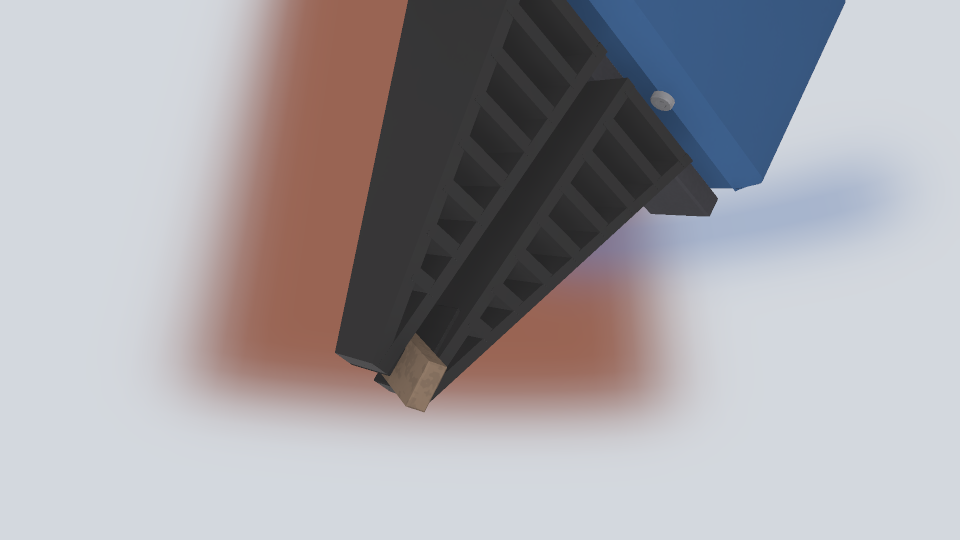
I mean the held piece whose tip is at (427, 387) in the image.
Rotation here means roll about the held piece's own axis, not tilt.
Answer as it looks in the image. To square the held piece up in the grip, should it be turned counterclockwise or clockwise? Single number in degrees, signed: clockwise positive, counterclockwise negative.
16
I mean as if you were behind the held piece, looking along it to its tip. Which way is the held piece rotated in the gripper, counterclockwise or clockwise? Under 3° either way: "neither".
Clockwise
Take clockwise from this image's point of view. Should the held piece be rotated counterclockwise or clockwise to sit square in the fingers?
Clockwise
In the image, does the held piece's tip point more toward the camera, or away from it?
Toward
